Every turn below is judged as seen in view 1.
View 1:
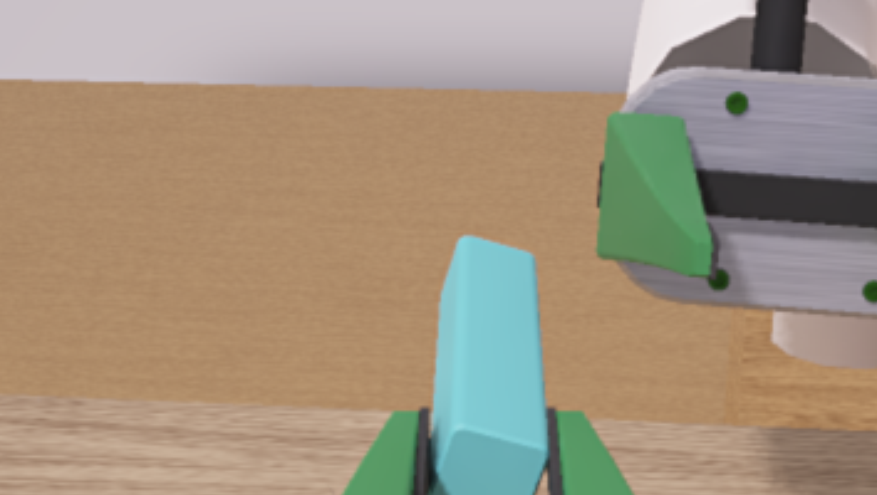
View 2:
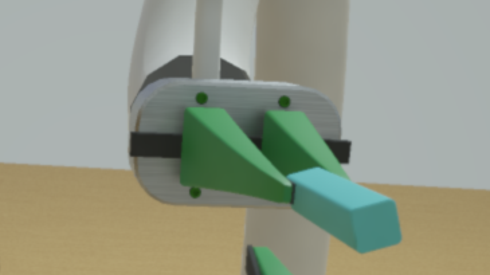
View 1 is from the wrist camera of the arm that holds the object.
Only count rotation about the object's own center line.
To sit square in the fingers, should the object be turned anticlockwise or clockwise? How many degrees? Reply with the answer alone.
Anticlockwise, 17 degrees
